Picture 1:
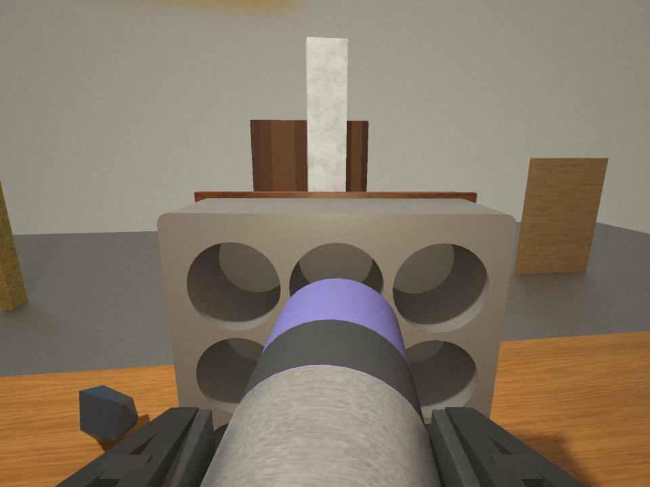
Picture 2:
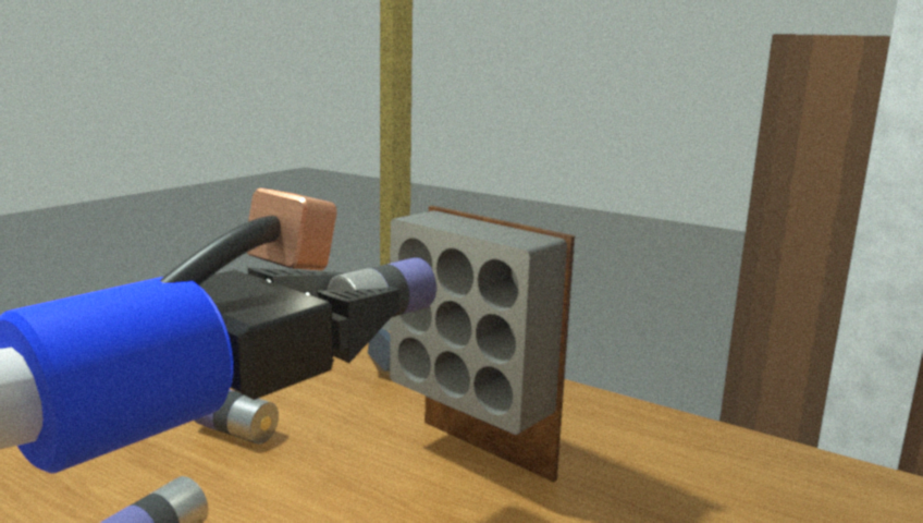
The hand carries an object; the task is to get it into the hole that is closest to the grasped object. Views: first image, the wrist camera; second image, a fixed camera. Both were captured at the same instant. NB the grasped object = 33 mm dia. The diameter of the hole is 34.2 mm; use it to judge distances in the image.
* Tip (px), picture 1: [337, 335]
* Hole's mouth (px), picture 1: [336, 288]
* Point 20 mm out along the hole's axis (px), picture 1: [337, 313]
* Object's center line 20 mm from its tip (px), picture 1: [333, 383]
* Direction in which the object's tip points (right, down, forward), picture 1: [0.08, -0.25, 0.97]
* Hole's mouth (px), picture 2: [454, 272]
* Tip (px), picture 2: [419, 283]
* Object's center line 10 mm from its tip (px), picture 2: [408, 286]
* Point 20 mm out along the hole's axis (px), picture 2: [434, 278]
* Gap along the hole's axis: 33.8 mm
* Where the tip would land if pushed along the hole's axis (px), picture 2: [454, 272]
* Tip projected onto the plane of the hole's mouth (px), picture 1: [336, 288]
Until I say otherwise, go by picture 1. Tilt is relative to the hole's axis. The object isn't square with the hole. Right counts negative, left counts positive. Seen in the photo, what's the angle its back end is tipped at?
3°
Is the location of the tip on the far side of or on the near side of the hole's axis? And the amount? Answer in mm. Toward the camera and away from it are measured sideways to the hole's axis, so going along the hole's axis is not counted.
0.0 mm
